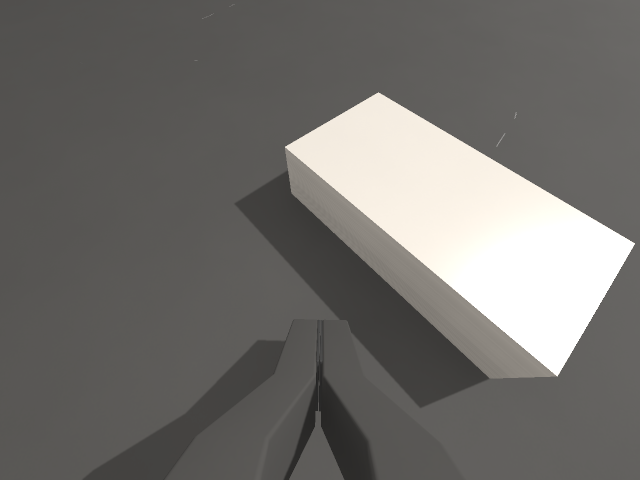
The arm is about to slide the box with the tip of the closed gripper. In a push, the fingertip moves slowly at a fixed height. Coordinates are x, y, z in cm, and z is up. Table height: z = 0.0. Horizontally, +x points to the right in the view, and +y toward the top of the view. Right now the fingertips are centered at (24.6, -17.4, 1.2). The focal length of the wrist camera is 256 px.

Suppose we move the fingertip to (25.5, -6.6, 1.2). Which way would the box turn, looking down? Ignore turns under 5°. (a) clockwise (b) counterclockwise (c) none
a

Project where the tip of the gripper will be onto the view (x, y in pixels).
(335, 138)

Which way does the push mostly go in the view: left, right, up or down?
up

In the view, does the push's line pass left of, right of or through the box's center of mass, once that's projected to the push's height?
Left of it
